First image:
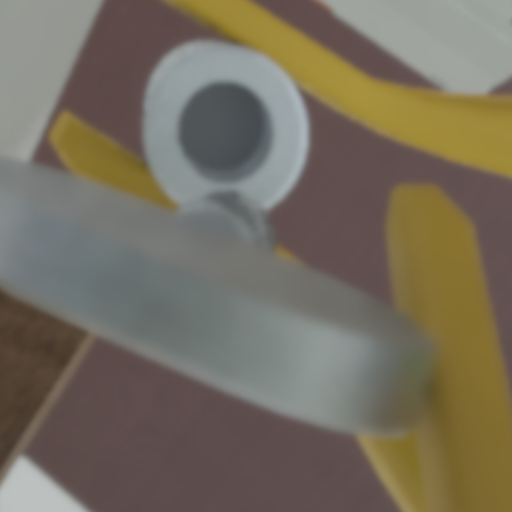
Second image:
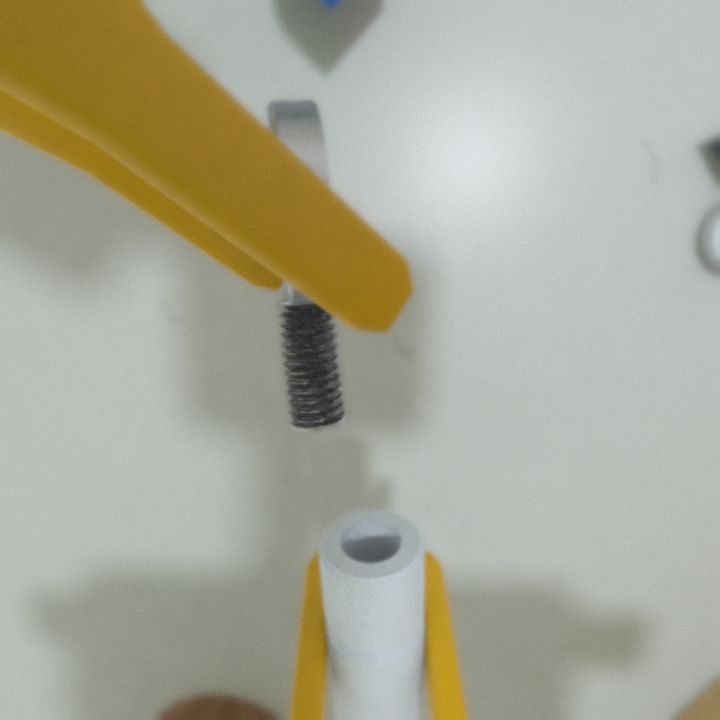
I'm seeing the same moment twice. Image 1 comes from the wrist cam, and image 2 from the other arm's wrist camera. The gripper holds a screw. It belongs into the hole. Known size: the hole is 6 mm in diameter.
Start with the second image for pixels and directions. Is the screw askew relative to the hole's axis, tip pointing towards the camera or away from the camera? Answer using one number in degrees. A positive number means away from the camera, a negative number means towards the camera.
-10
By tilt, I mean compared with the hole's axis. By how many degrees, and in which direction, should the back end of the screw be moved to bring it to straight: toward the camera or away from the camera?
10°, toward the camera
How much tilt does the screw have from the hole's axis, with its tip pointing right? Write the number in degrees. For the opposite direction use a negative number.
1
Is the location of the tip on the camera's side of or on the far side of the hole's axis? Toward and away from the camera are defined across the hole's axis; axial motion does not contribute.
Camera's side
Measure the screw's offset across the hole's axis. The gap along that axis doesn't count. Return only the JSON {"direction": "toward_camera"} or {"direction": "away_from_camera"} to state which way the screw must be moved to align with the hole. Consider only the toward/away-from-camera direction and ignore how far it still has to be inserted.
{"direction": "away_from_camera"}
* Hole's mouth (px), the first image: [225, 131]
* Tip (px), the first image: [229, 241]
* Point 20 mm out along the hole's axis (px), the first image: [248, 163]
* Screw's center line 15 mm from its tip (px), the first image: [189, 277]
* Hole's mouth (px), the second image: [371, 540]
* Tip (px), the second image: [317, 423]
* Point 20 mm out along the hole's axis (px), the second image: [361, 346]
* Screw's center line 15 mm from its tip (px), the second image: [299, 241]
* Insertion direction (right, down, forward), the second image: [0.05, 0.94, 0.33]
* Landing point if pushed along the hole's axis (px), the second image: [329, 553]
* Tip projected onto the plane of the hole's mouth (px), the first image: [216, 206]
